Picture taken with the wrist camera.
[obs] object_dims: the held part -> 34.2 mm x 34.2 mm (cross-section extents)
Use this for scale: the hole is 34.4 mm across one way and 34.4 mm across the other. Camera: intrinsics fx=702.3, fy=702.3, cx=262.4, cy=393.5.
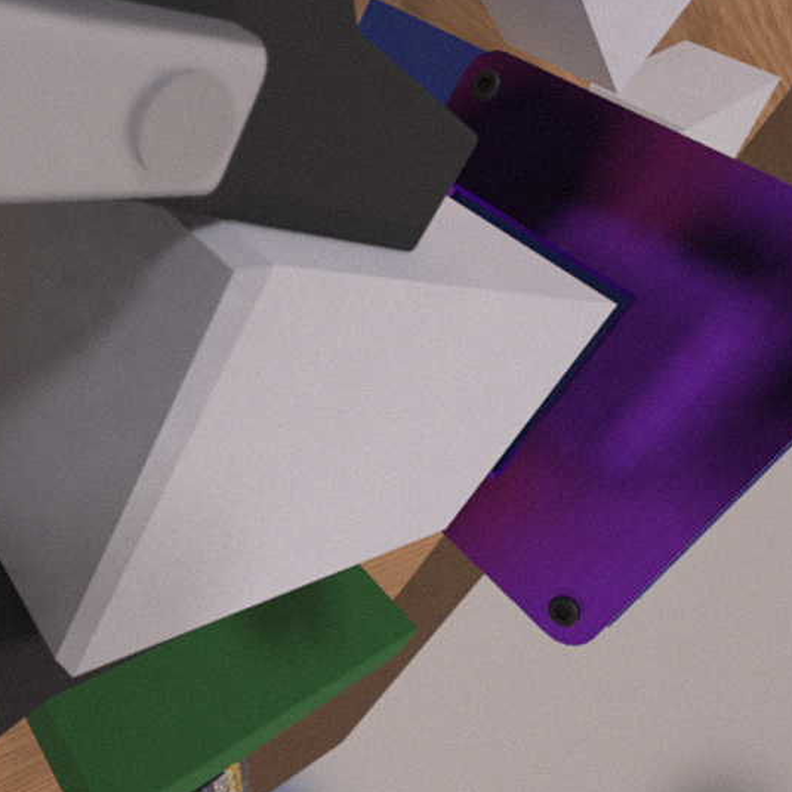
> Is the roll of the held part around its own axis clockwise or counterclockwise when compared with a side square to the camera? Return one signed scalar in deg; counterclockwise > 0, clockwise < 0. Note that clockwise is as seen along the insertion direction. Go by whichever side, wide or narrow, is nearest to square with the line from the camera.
-35

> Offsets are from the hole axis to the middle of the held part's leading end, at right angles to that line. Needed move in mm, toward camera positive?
-7.3 mm

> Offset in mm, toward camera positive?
7.3 mm

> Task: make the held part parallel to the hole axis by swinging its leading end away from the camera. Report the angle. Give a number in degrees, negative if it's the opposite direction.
0

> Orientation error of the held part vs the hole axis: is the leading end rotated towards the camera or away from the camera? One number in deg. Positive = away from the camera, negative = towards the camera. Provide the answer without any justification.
0
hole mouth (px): [472, 330]
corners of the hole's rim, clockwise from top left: [452, 188], [628, 299], [493, 474], [354, 353]
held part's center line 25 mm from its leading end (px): [302, 344]
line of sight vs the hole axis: 26 degrees
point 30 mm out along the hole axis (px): [370, 328]
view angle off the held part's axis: 30 degrees
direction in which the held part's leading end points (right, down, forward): [0.68, -0.06, 0.73]
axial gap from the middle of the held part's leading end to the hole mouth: 0.0282 m
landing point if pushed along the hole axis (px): [514, 342]
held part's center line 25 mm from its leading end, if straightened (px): [303, 344]
